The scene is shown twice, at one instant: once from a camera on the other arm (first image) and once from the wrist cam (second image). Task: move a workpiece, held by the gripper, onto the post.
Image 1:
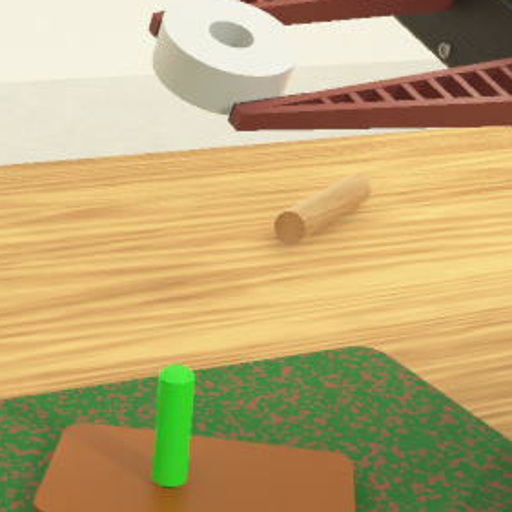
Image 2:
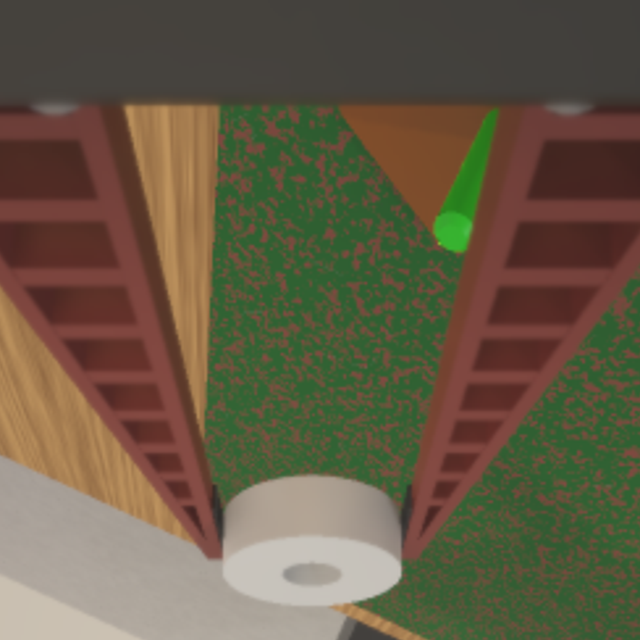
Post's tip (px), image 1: (177, 369)
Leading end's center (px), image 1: (217, 75)
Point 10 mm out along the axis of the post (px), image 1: (179, 338)
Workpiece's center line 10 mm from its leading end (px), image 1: (229, 41)
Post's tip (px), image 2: (451, 238)
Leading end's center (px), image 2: (312, 518)
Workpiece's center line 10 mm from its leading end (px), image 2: (312, 565)
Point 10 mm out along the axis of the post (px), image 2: (436, 269)
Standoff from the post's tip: 83.6 mm
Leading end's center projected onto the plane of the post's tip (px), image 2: (456, 216)
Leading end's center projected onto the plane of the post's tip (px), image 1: (193, 365)

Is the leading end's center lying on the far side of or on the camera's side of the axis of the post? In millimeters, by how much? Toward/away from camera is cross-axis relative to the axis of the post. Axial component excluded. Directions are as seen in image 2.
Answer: Camera's side, 5.8 mm

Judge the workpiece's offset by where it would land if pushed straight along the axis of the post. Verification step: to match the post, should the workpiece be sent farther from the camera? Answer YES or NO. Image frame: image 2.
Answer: YES

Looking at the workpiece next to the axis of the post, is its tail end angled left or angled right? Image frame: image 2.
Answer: Right

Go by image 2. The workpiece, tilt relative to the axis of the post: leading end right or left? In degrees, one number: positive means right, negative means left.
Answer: -23
